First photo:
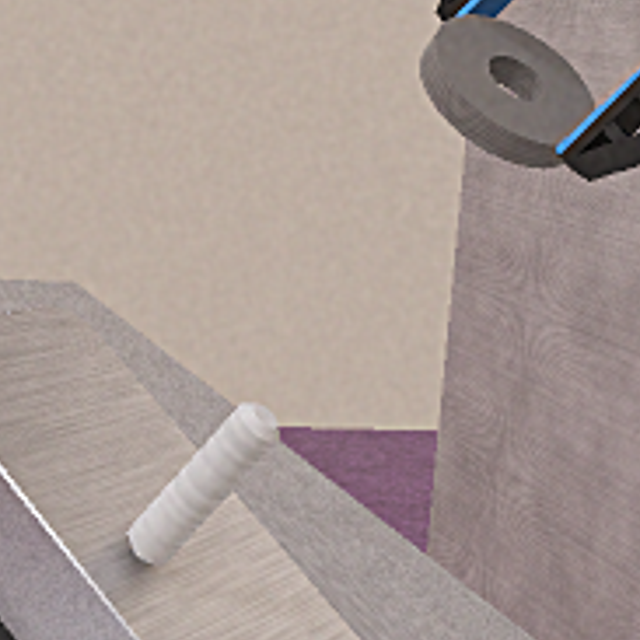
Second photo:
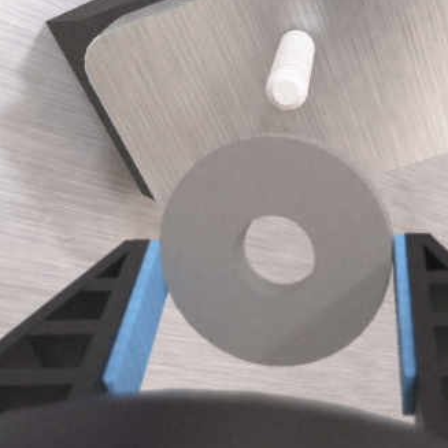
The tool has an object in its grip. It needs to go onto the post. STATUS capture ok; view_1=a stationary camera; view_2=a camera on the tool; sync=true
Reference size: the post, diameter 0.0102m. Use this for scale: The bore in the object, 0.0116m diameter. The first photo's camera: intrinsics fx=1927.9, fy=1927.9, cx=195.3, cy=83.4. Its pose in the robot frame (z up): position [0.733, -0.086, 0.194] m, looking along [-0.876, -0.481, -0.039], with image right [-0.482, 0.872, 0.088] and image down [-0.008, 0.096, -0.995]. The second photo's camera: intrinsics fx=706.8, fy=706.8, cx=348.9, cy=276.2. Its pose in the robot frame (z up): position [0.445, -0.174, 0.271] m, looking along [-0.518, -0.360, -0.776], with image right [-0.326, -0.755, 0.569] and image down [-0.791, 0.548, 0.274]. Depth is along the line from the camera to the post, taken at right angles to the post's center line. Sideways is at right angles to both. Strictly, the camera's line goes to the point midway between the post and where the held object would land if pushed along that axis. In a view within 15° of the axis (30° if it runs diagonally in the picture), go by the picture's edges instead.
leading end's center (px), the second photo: (282,246)
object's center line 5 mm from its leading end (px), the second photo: (275,254)
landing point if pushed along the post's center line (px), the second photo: (310,80)
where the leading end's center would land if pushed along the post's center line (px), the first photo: (241,391)
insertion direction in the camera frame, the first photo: [-0.60, 0.73, 0.32]
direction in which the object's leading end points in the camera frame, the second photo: [0.11, -0.26, 0.96]
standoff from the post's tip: 77.6 mm
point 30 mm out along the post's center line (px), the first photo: (361,309)
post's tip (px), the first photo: (265,415)
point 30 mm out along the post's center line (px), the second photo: (274,140)
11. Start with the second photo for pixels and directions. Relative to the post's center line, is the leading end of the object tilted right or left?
right
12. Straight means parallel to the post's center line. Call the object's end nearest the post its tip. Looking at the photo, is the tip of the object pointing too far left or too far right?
It's pointing too far right.
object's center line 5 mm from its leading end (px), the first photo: (513,83)
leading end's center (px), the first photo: (499,102)
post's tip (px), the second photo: (286,92)
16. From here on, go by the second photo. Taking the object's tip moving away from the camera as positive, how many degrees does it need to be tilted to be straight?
-16°
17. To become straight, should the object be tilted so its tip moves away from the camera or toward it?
It should be tilted so its tip moves toward the camera.
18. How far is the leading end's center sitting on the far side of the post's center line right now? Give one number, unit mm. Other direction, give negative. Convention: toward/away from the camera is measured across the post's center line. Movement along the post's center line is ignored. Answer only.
-4.3
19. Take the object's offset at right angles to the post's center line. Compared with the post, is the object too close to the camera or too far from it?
Too close
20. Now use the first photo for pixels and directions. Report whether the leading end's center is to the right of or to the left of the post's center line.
left
